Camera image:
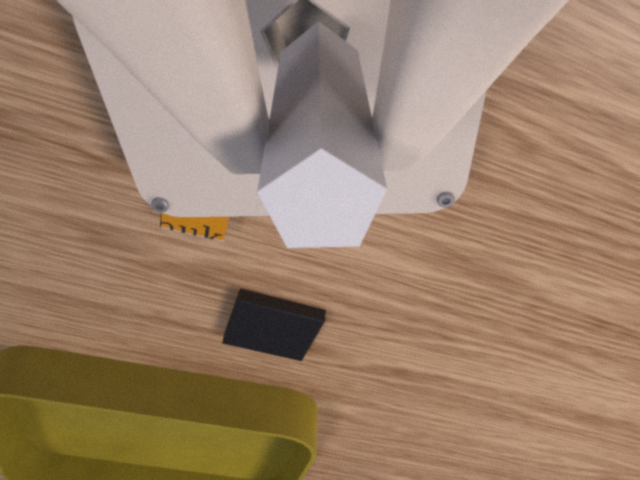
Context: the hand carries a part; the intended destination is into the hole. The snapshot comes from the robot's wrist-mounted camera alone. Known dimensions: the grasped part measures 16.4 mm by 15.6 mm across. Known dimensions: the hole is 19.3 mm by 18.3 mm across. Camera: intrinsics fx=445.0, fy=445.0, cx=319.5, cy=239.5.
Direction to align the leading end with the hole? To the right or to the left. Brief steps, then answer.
Leading end at [319, 63], hole at [305, 44]
Gap along the axis ≈ 11.8 mm
Pushed straight in, it lands at [320, 45]
Its miss has a component of 15.1 px to the right
Scale that way ≈ 4.23 px/mm
Offset = 15.1 / 4.23 = 3.6 mm
Answer: Left
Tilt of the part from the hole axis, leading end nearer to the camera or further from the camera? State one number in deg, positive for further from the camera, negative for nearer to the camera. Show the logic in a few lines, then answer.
Leading end at [319, 63]
50 mm back along its center line: [322, 200]
If it were straight, that would be at [308, 201]
The difference has a component of 3.2 px nearer to the camera
At about 6.05 px/mm, that's 3.2 / 6.05 = 0.5 mm
Its back end leans asin(0.5 / 50) = 1° that way, so its leading end points further from the camera
Answer: 1
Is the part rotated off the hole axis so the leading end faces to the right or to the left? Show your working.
Leading end at [319, 63]
50 mm back along its center line: [322, 200]
If it were straight, that would be at [308, 201]
The difference has a component of 13.1 px to the right
At about 7.5 px/mm, that's 13.1 / 7.5 = 1.7 mm
Its back end leans asin(1.7 / 50) = 2° that way, so its leading end points to the left
Answer: Left
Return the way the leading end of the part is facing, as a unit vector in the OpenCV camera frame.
[-0.01, -0.66, 0.75]
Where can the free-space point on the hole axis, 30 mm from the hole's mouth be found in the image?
[297, 98]
